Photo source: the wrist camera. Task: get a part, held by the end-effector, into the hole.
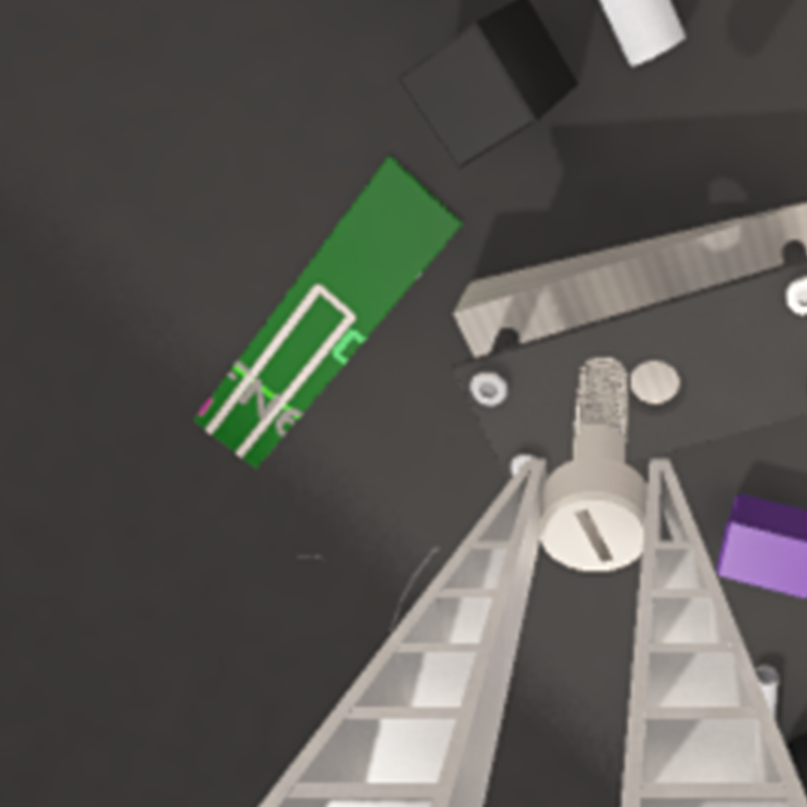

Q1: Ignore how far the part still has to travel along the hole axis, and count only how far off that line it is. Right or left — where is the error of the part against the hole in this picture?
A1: Left

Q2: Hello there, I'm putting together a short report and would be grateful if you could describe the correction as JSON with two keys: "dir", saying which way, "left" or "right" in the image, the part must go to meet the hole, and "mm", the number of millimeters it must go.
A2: {"dir": "right", "mm": 9.1}

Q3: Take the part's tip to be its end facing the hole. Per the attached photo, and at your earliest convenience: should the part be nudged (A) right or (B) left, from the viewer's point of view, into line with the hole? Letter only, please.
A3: A

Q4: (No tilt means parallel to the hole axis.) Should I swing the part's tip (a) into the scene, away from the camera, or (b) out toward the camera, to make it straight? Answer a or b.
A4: a

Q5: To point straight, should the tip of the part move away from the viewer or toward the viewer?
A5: away

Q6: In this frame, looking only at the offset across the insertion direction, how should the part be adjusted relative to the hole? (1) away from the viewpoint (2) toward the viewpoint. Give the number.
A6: 1

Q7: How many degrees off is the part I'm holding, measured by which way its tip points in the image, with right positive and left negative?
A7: -3°

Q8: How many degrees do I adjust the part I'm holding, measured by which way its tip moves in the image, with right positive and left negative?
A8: 3°
